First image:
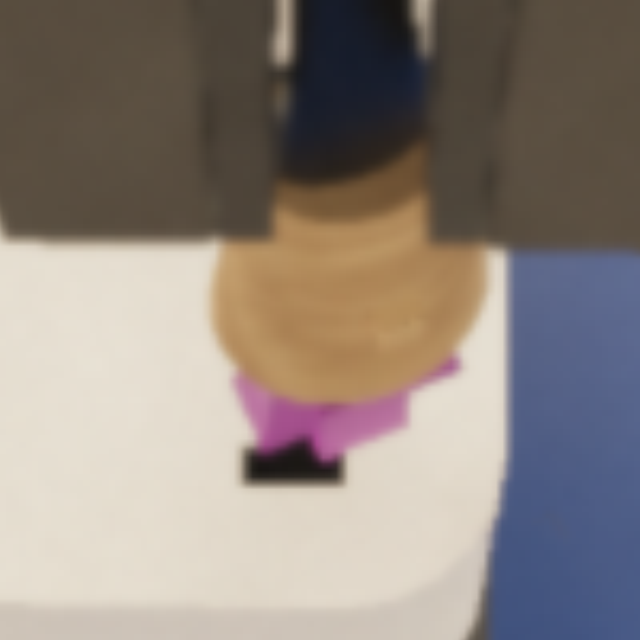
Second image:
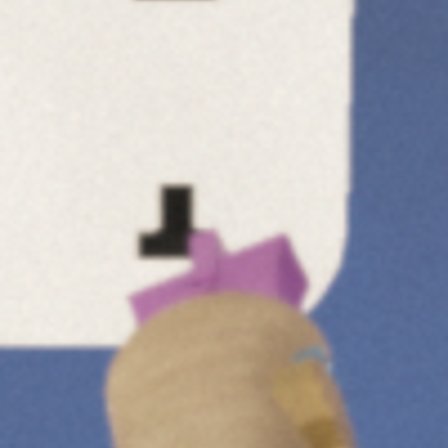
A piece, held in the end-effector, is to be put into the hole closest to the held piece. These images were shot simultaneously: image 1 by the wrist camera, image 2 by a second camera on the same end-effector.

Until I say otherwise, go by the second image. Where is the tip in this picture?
(218, 260)
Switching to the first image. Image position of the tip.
(346, 404)
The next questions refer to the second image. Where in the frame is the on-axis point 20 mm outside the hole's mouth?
(172, 355)
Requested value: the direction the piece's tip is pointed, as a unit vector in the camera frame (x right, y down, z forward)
[0.00, -0.43, 0.90]
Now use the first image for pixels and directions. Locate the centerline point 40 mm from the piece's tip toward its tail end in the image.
(352, 106)
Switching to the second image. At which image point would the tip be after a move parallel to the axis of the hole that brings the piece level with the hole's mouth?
(218, 222)
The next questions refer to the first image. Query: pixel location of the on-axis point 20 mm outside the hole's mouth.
(290, 321)
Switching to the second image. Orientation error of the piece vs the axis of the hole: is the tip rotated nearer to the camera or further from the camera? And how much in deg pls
Further, 1°
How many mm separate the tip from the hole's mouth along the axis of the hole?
6.1 mm
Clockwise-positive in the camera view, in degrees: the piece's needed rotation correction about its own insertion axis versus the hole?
24°
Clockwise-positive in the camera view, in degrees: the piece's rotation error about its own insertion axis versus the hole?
-24°
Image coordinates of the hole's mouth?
(176, 222)
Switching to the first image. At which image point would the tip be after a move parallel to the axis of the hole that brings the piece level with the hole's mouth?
(346, 437)
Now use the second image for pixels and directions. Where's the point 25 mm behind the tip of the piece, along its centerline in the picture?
(217, 434)
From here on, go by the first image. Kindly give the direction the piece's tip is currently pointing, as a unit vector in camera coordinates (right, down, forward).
[0.01, 0.26, 0.97]
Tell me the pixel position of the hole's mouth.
(293, 436)
